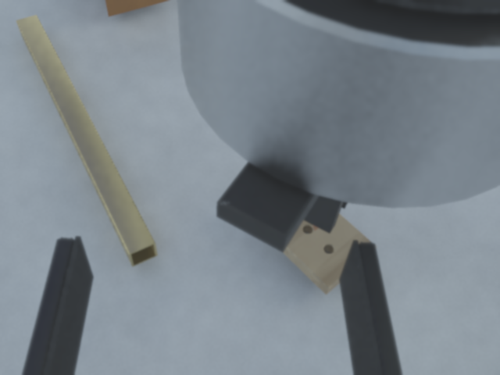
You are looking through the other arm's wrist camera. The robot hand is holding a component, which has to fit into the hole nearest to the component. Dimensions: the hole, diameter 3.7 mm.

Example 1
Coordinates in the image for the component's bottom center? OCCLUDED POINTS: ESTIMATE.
(314, 230)
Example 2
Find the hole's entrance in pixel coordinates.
(307, 229)
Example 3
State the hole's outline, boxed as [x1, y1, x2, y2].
[302, 224, 313, 233]
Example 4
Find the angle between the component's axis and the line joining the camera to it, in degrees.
27°
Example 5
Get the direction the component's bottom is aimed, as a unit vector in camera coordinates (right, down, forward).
[-0.03, 0.51, 0.86]
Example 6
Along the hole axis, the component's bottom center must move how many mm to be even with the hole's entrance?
3 mm
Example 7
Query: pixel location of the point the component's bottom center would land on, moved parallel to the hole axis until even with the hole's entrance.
(313, 234)
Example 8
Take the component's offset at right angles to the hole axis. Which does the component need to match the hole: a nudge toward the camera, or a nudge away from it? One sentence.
It needs a nudge away from the camera.
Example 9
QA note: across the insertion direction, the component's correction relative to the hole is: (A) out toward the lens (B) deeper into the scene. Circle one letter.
B
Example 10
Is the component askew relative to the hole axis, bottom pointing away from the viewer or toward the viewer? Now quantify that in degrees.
Unclear from this view: probably between 21° toward and 19° away. A closer look or another angle would help.
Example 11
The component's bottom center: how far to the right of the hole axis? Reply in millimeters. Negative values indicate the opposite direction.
+2
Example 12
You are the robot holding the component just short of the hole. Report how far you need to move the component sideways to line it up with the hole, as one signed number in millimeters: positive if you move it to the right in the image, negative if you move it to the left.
-2 mm
